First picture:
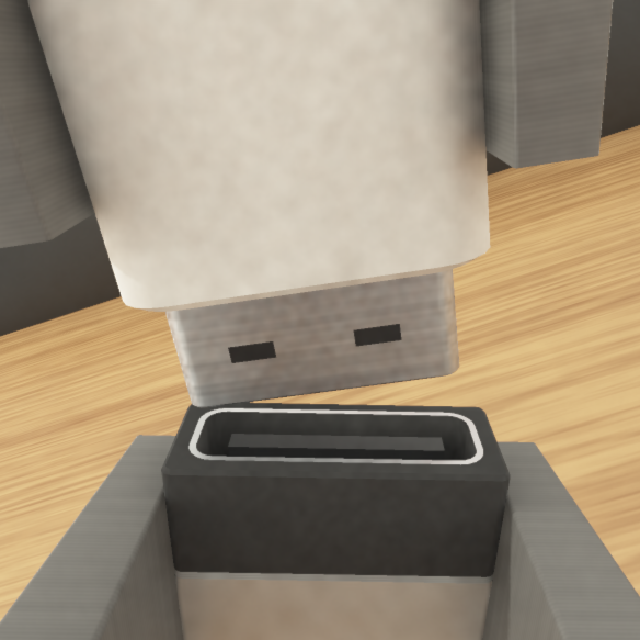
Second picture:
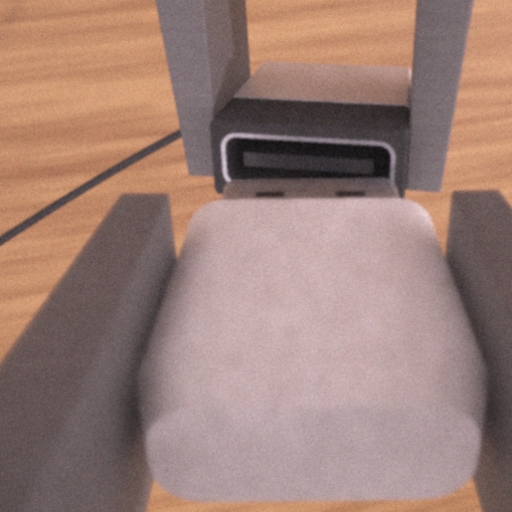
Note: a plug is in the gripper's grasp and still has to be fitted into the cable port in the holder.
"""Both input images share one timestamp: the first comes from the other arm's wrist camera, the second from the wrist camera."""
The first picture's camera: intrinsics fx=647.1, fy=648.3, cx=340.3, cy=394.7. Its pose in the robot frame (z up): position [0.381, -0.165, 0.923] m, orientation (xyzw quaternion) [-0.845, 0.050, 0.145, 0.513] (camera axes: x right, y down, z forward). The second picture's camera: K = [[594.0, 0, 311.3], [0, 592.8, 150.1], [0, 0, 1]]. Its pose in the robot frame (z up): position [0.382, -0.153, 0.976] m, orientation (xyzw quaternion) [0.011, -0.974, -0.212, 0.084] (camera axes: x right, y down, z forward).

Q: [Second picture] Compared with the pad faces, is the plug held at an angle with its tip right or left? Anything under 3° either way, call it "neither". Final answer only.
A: neither
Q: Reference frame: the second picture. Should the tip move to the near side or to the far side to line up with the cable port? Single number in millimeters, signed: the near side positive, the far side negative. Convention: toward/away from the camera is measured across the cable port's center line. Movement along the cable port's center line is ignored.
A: 3
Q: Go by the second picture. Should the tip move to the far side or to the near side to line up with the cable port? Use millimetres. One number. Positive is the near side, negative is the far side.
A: 3
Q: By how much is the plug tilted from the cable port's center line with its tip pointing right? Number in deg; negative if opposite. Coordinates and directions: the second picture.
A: -9
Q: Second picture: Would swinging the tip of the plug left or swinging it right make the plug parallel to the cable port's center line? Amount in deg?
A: 9° right
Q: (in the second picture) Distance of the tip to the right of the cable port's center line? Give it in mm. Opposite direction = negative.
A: 2
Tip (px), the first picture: (324, 375)
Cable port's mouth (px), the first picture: (336, 435)
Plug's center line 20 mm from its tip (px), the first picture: (287, 165)
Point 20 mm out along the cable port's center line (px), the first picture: (341, 228)
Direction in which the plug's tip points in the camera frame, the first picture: [0.15, 0.88, 0.45]
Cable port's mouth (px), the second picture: (306, 165)
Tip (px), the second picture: (310, 201)
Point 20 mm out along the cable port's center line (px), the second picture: (280, 231)
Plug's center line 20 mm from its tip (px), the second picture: (311, 281)
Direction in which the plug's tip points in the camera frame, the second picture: [-0.01, -0.41, 0.91]
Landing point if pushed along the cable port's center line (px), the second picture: (314, 187)
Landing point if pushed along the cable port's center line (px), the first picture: (324, 414)
